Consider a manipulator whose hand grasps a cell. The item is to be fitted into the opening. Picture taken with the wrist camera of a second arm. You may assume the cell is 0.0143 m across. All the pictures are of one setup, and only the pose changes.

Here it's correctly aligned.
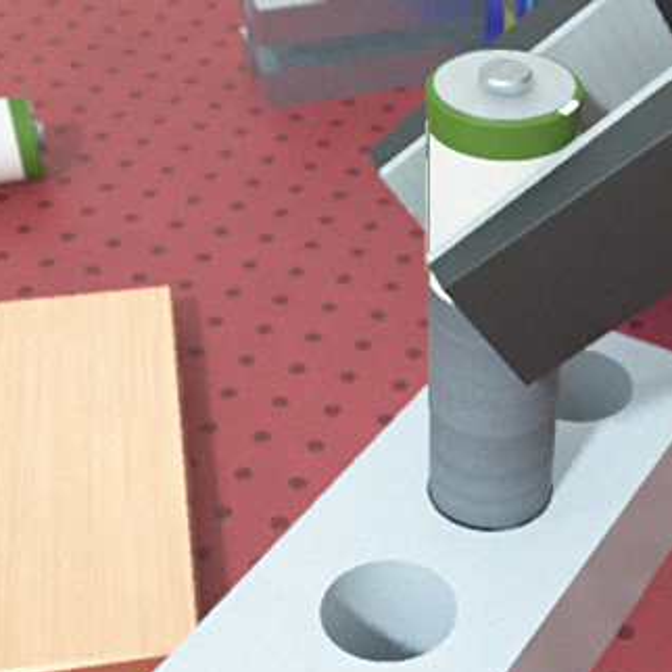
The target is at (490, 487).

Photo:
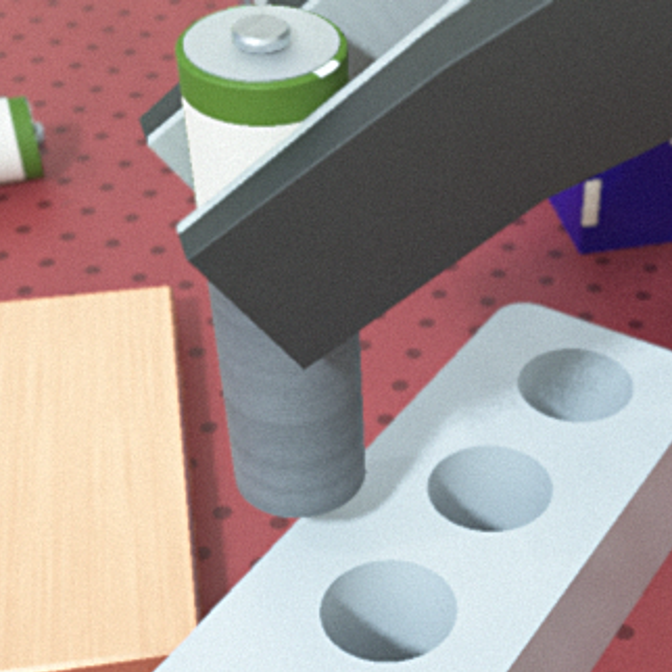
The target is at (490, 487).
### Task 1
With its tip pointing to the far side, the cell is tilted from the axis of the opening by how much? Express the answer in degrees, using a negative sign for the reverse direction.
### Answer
1
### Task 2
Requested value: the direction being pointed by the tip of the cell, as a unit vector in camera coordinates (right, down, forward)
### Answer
[-0.04, 0.67, 0.74]

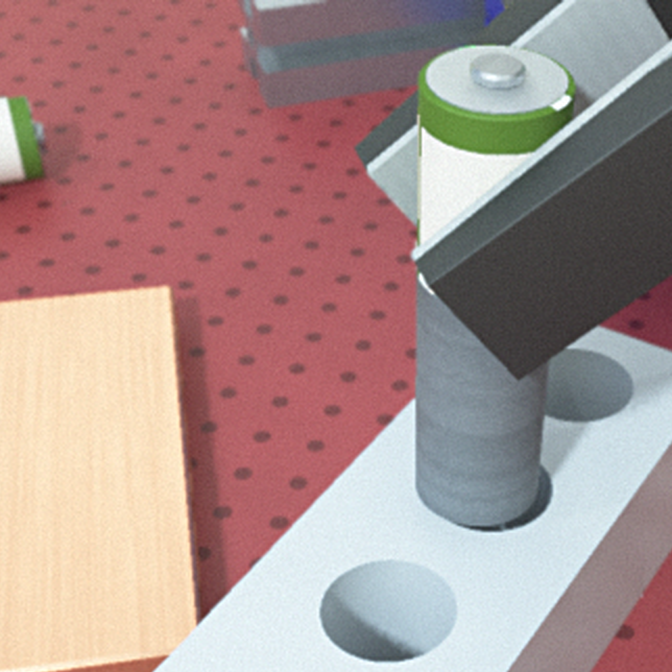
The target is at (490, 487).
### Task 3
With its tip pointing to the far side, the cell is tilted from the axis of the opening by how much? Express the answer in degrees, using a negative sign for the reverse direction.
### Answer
-1
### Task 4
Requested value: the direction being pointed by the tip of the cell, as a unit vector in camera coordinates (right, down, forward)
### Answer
[-0.04, 0.70, 0.72]

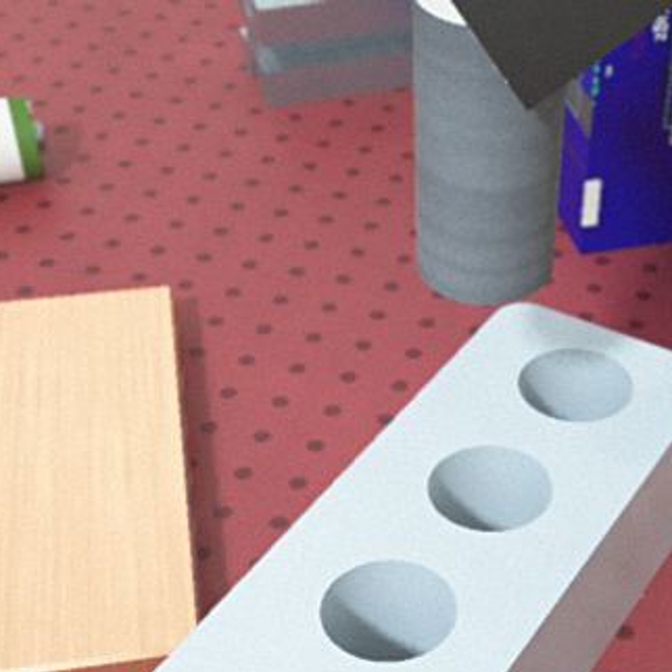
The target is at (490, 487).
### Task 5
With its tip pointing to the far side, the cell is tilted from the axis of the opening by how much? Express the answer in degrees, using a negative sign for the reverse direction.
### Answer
2
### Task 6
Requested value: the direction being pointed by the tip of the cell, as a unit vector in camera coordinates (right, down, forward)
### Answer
[-0.03, 0.66, 0.75]

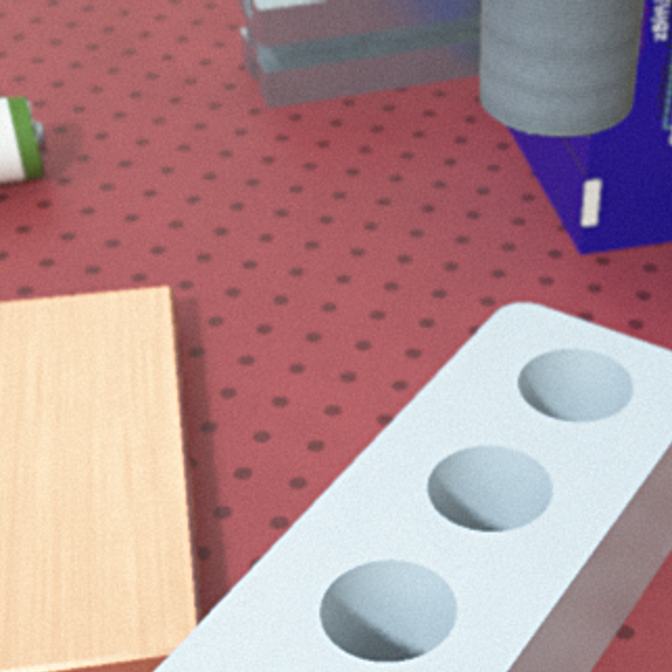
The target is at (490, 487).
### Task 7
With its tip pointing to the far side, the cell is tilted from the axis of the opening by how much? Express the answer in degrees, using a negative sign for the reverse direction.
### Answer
0
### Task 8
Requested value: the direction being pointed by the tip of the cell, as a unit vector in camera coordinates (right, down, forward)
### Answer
[-0.03, 0.69, 0.72]

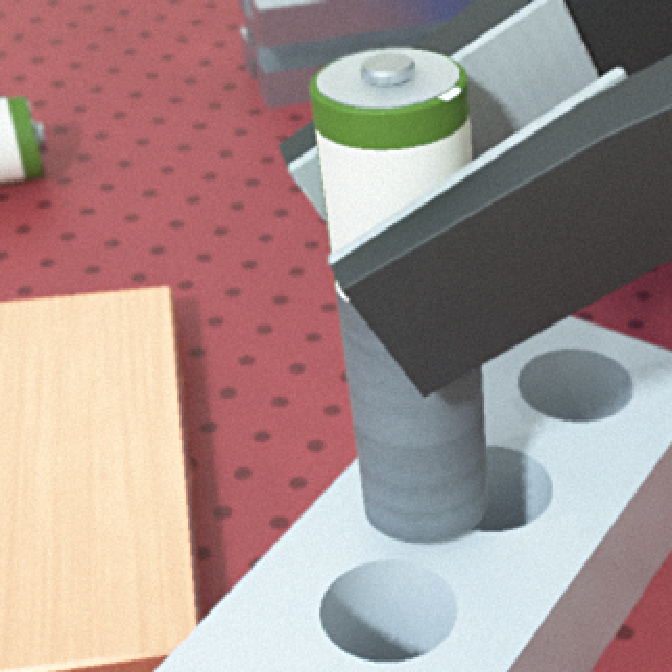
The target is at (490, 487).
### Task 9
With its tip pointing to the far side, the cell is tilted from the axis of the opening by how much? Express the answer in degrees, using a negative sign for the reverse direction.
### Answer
-5
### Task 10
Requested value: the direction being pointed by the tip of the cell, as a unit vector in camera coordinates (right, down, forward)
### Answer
[0.04, 0.75, 0.67]

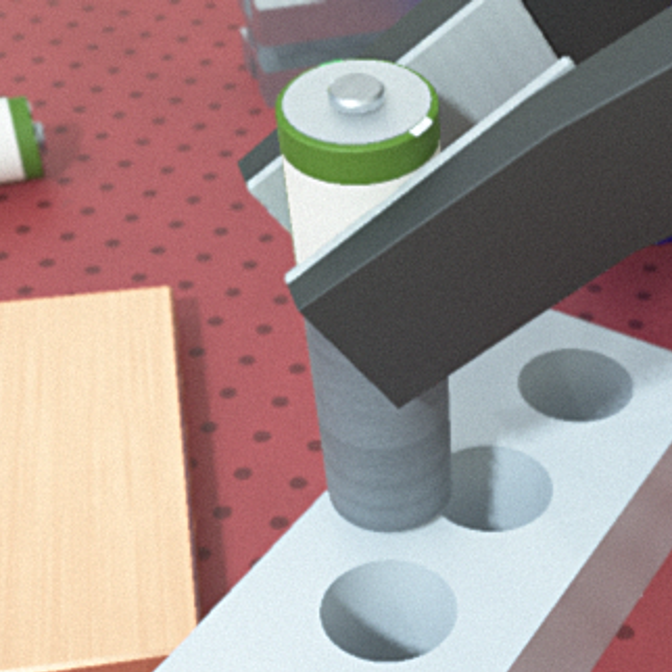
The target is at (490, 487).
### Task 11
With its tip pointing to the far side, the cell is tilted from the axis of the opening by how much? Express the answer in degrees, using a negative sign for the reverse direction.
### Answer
4
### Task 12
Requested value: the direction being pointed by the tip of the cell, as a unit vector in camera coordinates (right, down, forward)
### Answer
[0.00, 0.63, 0.78]
